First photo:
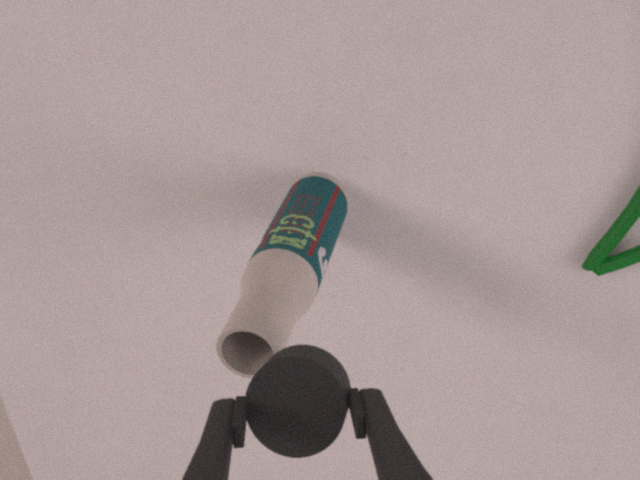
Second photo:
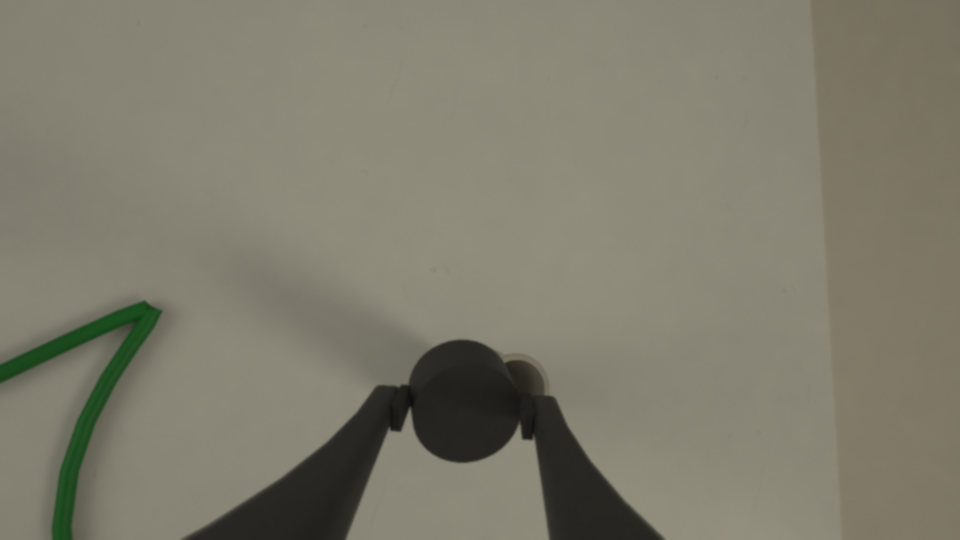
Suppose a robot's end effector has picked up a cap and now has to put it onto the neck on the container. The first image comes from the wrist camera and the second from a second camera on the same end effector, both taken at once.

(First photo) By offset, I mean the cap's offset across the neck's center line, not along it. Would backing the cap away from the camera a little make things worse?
No

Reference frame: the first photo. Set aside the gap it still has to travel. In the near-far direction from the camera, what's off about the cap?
It's too near the camera.

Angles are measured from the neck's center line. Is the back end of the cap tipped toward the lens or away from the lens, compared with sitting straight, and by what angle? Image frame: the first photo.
Toward the lens, 25°

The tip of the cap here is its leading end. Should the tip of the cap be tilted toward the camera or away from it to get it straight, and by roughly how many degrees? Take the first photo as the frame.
Toward the camera, 25°

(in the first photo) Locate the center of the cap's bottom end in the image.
[304, 391]

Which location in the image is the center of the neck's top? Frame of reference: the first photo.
[247, 353]

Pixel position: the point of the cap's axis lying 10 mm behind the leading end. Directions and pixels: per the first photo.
[296, 403]

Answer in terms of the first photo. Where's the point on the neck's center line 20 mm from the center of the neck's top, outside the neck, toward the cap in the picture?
[222, 407]

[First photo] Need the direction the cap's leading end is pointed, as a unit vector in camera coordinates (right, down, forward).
[0.14, -0.05, 0.99]

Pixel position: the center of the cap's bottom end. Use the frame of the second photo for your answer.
[459, 386]

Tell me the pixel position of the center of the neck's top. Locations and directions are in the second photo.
[517, 388]

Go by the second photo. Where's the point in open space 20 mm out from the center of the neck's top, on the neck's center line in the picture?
[547, 390]

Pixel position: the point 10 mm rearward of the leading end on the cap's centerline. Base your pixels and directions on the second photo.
[465, 407]

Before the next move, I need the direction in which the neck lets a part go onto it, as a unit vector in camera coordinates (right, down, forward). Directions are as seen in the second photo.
[-0.27, 0.15, 0.95]

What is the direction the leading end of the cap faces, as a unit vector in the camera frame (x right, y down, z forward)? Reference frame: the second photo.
[-0.16, -0.29, 0.94]

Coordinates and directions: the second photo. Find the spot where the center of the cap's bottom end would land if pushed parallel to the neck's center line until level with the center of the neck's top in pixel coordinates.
[446, 385]

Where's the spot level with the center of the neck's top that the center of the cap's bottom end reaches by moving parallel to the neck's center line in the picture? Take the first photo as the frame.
[314, 359]

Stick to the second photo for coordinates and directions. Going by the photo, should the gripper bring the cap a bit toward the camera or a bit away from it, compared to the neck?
A bit away from the camera, 17.3 mm.

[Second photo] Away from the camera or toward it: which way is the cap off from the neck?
toward
